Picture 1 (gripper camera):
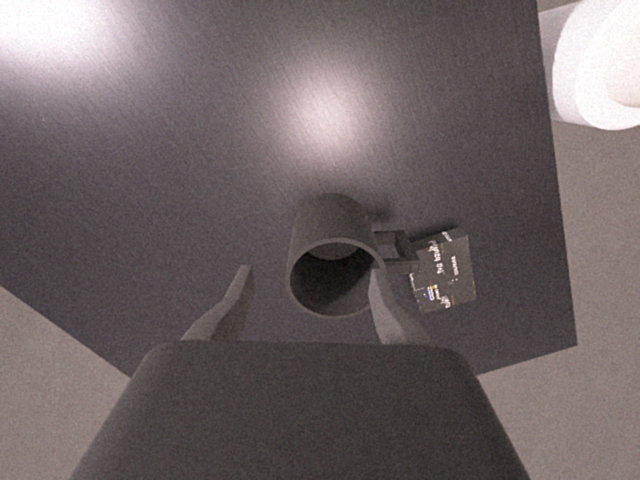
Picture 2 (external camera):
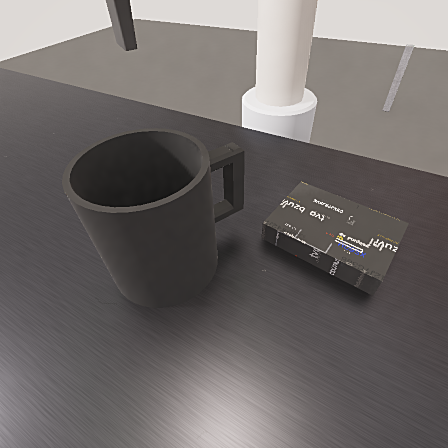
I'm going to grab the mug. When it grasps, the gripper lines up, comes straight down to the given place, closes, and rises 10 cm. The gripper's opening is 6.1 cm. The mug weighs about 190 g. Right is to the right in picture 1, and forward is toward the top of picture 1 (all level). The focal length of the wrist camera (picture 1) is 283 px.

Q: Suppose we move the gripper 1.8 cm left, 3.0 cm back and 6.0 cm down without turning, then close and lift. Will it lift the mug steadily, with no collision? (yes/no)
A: yes
